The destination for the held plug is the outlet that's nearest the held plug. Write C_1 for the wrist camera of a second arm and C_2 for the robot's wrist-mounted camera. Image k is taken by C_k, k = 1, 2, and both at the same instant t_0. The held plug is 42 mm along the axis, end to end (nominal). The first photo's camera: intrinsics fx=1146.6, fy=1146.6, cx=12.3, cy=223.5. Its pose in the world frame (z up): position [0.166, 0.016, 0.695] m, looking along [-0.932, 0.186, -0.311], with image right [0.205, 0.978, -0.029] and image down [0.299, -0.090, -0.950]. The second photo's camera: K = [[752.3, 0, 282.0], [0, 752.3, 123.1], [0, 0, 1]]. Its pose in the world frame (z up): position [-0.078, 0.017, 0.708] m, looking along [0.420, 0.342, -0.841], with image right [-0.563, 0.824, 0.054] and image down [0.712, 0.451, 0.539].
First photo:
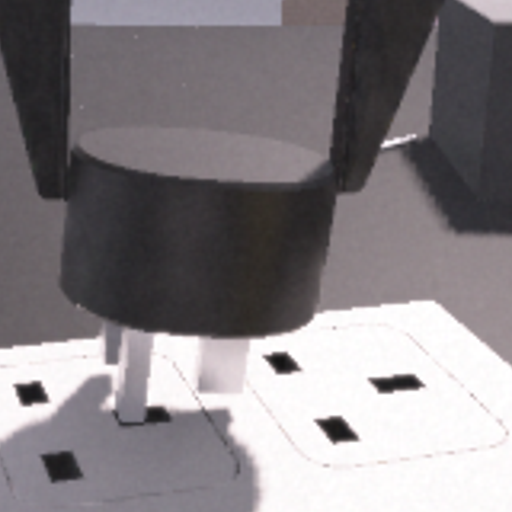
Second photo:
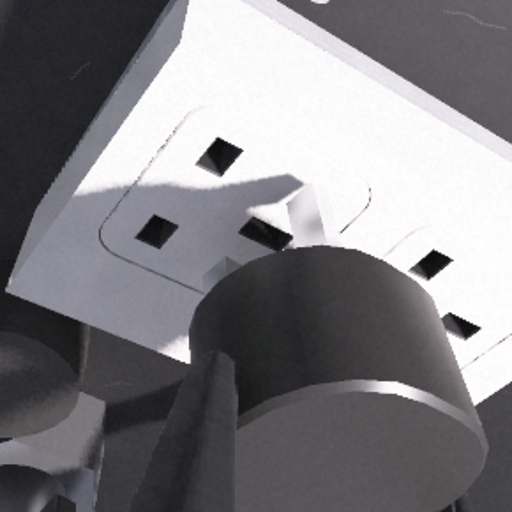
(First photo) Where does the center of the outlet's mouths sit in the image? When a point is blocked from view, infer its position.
(100, 421)
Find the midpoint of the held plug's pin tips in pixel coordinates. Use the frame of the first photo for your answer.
(174, 388)
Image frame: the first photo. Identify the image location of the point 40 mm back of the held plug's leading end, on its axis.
(202, 164)
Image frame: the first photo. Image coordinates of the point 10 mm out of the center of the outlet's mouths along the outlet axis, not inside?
(101, 370)
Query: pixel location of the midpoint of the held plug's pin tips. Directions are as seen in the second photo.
(300, 255)
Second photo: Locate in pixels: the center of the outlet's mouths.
(231, 218)
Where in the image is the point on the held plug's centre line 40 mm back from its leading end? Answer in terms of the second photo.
(344, 461)
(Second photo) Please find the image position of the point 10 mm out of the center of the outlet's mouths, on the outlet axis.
(228, 259)
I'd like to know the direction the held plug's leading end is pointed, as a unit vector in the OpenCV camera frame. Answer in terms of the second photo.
[-0.14, -0.59, 0.80]
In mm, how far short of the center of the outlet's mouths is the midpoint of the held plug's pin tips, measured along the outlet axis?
3.3 mm
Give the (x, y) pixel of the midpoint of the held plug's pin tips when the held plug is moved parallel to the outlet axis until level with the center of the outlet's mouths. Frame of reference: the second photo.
(300, 242)
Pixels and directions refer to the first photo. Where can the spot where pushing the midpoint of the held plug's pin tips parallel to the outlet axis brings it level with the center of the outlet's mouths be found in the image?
(173, 404)
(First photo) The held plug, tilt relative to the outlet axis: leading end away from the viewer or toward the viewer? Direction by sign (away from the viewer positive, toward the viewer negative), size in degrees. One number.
-7.4
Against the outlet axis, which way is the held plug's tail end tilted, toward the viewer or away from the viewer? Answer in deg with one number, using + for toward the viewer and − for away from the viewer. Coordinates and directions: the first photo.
-7.4
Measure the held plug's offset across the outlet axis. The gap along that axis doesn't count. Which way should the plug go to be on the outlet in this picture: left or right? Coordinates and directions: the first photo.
left
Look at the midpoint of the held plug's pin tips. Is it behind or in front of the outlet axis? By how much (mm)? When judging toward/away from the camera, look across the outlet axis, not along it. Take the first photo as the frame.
behind, 6.4 mm
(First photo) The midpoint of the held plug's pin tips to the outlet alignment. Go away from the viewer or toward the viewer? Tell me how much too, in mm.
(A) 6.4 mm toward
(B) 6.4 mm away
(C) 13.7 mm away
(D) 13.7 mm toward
A
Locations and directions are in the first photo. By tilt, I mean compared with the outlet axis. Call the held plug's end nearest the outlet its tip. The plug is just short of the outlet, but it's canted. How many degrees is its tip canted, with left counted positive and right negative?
+3.7°
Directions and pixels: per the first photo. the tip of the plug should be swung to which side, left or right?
right
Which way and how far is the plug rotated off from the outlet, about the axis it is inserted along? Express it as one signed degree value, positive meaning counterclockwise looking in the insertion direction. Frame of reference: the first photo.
-9.7°
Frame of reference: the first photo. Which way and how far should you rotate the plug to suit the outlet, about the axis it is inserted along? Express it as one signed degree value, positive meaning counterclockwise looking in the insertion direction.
+9.7°
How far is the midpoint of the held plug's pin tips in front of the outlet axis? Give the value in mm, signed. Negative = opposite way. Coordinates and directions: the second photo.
-5.7
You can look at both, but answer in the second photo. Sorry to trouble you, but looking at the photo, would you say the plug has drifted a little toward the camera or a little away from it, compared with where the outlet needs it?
away
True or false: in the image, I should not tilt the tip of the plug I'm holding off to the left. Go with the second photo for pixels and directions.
True
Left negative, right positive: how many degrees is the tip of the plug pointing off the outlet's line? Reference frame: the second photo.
-8.1°
